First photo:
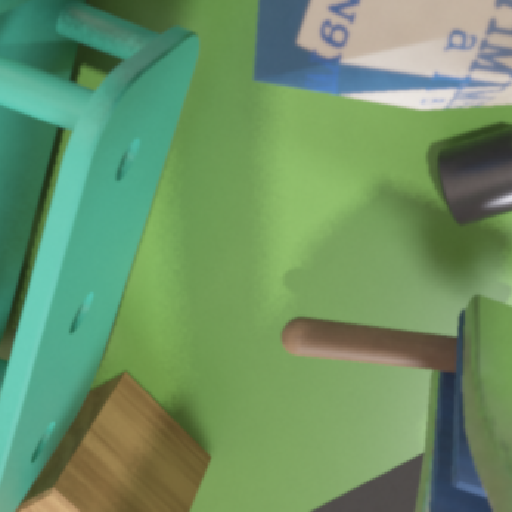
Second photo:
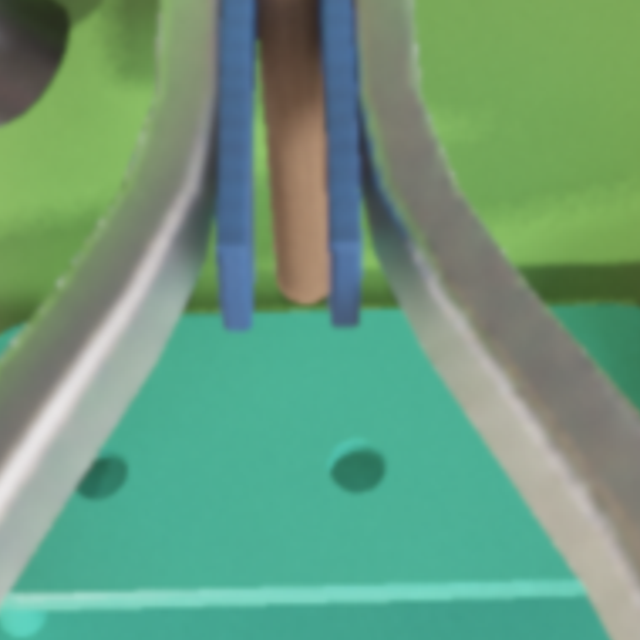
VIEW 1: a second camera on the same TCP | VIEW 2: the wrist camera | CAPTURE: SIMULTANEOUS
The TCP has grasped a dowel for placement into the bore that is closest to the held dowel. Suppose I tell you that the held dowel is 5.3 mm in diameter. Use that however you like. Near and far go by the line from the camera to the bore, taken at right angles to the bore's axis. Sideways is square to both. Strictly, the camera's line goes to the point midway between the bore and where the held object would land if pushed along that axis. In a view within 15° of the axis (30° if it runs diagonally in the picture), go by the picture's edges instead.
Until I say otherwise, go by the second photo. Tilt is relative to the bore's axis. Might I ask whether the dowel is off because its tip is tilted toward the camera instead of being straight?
Yes
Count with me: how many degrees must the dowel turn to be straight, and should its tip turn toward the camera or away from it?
14 degrees, away from the camera.
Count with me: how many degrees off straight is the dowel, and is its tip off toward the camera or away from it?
14 degrees, toward the camera.
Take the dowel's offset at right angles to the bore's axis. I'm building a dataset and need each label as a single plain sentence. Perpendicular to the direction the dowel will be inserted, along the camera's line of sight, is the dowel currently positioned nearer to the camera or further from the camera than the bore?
It is positioned further from the camera.
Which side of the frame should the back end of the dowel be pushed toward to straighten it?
Right
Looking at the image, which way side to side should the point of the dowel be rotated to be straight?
Left
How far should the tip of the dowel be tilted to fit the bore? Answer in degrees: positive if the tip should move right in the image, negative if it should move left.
-2°
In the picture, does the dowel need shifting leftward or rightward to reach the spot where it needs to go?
It needs shifting rightward.
